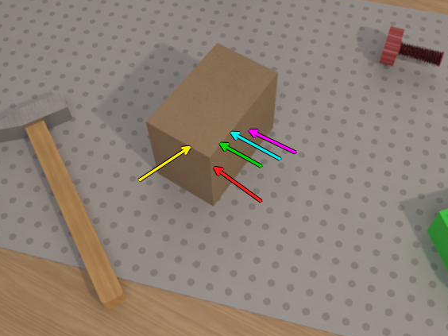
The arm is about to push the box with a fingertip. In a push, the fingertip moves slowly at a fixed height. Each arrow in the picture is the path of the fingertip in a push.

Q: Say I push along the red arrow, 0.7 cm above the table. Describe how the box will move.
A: It slides, and turns clockwise by about 15° (seen from above).

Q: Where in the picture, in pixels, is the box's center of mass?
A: (215, 125)

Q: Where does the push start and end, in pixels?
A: From (260, 200) to (215, 168)
